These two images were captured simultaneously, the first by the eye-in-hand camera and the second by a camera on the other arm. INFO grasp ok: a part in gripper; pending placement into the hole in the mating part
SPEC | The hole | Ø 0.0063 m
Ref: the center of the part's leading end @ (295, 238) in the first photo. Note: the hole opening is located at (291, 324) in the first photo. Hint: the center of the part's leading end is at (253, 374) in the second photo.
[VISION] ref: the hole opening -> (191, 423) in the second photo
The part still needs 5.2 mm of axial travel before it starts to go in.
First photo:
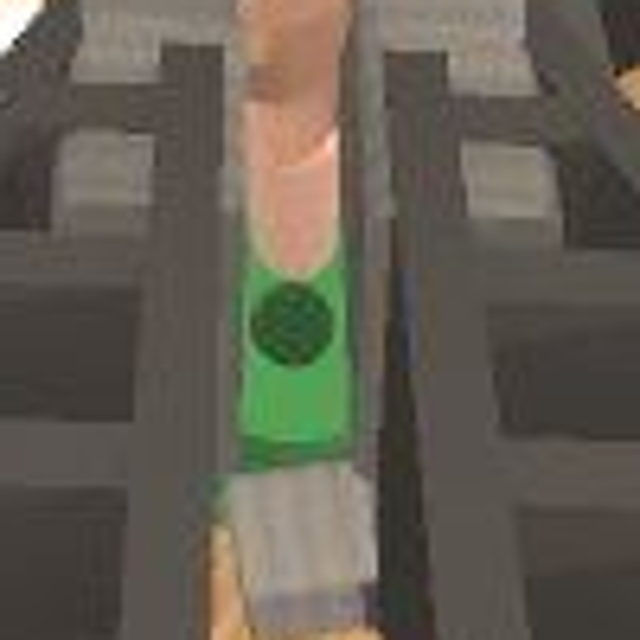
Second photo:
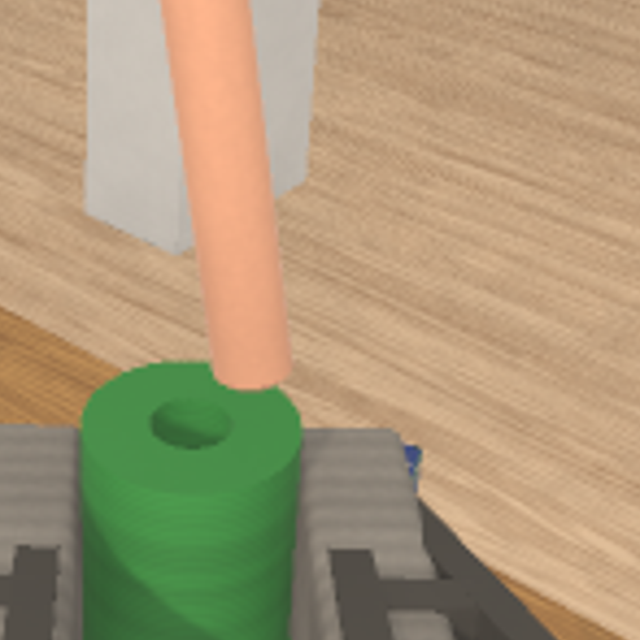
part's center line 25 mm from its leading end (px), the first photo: (293, 159)
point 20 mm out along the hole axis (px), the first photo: (301, 226)
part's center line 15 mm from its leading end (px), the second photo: (230, 192)
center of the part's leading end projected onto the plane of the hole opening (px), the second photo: (251, 430)
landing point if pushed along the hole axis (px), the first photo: (292, 262)
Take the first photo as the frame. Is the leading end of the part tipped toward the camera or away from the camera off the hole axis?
away
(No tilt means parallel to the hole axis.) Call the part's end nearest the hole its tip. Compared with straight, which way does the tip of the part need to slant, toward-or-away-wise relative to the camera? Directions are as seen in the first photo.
Toward the camera
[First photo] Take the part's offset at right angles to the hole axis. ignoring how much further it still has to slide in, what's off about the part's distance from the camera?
it's too far
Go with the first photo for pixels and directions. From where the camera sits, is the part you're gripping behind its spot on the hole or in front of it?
Behind
